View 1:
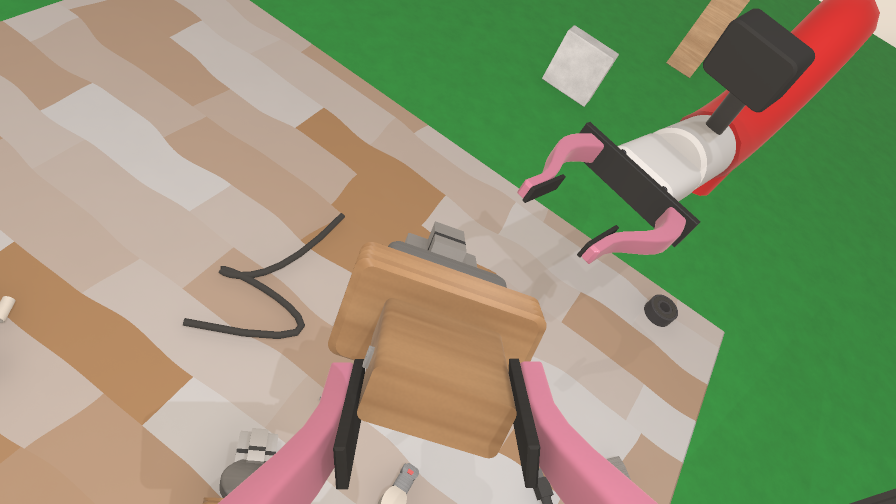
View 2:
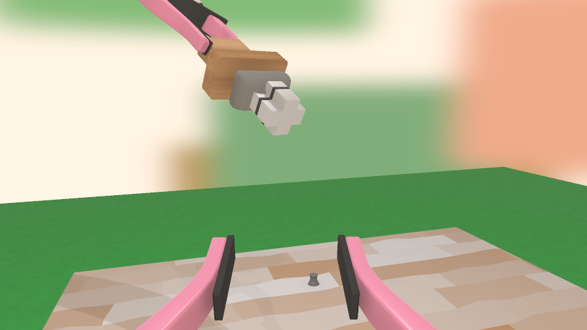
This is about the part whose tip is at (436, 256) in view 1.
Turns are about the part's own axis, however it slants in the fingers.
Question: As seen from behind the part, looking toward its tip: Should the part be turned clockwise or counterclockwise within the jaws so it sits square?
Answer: counterclockwise
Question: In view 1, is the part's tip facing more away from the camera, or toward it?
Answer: away
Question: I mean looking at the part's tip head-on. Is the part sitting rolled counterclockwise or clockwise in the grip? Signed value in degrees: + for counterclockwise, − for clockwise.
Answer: +20.6
